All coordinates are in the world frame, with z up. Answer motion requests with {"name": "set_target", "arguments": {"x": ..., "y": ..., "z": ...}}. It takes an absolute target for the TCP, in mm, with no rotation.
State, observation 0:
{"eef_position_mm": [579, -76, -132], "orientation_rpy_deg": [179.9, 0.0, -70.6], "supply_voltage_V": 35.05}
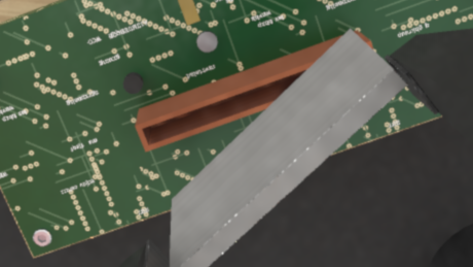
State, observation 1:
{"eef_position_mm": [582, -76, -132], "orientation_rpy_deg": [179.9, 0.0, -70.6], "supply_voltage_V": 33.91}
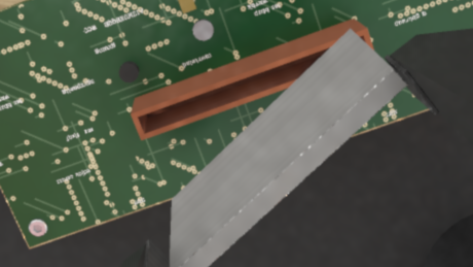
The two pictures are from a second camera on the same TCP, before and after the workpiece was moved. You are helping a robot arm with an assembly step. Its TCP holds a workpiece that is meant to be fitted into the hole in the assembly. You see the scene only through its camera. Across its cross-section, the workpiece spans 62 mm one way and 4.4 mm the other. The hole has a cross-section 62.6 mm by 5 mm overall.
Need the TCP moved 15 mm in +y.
{"name": "set_target", "arguments": {"x": 582, "y": -61, "z": -132}}

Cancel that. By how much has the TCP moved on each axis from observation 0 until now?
[3, 0, 0]
